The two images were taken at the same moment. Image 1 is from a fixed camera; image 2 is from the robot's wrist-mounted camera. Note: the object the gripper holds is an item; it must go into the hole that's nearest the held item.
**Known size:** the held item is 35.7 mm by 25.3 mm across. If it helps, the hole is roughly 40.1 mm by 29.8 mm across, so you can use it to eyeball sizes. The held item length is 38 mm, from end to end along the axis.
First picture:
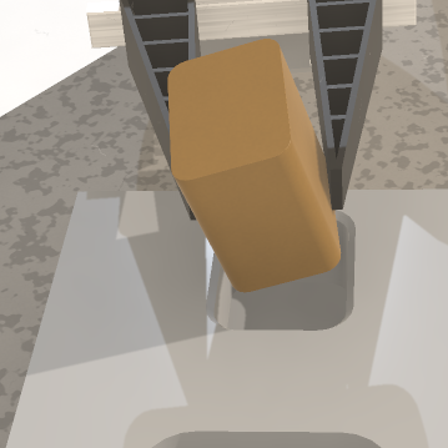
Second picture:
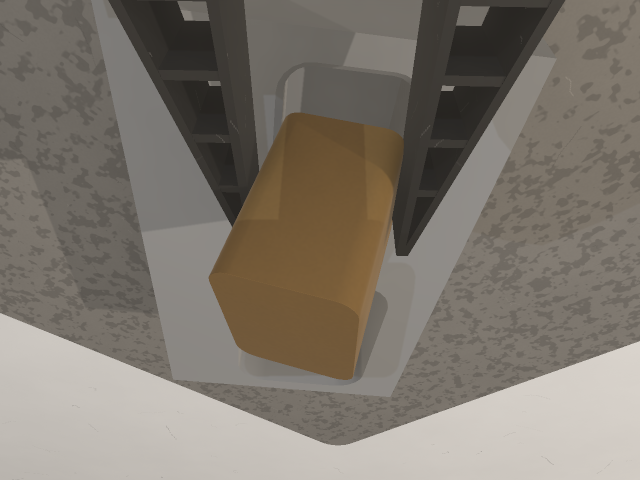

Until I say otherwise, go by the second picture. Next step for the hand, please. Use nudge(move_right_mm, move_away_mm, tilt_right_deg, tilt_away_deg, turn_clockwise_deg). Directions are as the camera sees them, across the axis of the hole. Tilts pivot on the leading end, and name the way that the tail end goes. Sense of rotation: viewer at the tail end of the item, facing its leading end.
nudge(-0.2, 0.9, 15, -9, 6)
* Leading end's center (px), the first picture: (280, 221)
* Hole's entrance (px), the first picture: (282, 266)
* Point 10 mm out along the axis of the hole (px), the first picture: (280, 232)
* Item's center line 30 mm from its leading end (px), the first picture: (239, 133)
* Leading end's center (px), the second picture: (341, 180)
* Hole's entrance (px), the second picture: (340, 151)
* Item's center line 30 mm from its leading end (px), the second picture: (301, 295)
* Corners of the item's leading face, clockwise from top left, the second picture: (281, 108), (408, 132), (389, 238), (293, 216)
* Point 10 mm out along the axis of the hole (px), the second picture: (340, 177)
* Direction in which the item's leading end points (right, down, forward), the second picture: [0.28, -0.80, 0.53]
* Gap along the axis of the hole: 12.3 mm
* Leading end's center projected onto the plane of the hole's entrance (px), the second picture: (341, 148)
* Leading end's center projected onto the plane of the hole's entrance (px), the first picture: (283, 263)

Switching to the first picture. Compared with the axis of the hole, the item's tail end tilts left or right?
Left

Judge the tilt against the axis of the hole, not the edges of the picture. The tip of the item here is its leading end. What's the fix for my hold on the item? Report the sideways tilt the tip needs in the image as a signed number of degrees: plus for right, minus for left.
-15°
